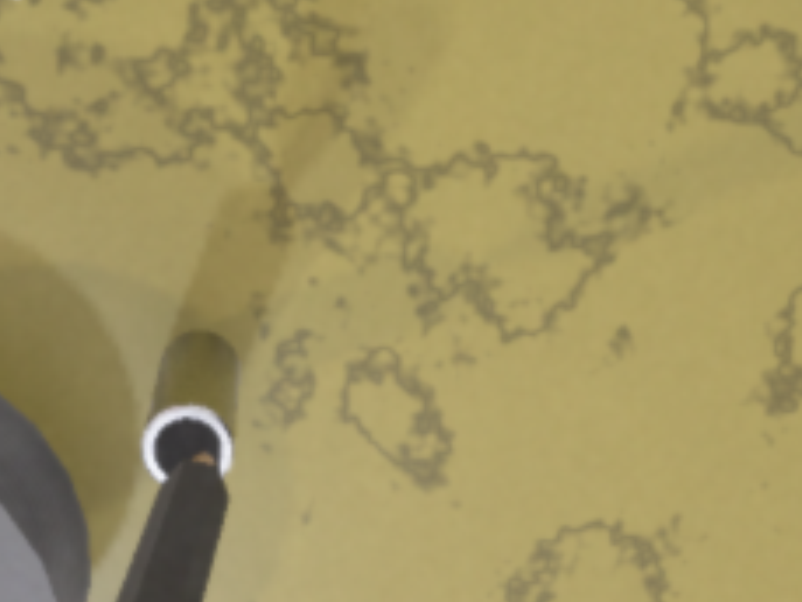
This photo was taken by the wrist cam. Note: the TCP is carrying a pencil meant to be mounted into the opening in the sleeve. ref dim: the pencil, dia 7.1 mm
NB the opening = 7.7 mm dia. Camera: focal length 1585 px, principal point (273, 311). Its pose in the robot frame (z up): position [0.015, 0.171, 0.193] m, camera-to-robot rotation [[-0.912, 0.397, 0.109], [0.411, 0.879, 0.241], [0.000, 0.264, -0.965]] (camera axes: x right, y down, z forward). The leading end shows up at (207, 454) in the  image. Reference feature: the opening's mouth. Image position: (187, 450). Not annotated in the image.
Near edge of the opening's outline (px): (192, 417)
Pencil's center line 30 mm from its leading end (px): (168, 575)
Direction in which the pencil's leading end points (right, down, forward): [0.07, -0.27, 0.96]
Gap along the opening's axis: 4.1 mm
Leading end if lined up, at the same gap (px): (185, 463)
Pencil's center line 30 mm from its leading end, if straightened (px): (193, 573)
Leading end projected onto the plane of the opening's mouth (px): (208, 441)
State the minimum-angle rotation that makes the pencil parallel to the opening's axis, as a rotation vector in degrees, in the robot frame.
[-1, -4, 0]
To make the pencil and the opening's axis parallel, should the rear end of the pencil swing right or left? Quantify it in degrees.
Right, 4 degrees
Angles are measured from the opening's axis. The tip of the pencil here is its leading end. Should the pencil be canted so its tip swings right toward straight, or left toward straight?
Left
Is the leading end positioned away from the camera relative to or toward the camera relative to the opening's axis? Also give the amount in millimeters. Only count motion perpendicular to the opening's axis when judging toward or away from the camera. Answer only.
Toward, 1.3 mm
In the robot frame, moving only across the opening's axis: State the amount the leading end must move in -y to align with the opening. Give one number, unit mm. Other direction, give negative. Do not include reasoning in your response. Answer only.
0.0
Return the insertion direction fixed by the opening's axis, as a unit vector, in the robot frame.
[0.00, 0.00, -1.00]
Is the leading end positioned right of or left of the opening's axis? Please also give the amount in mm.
Right, 2.1 mm
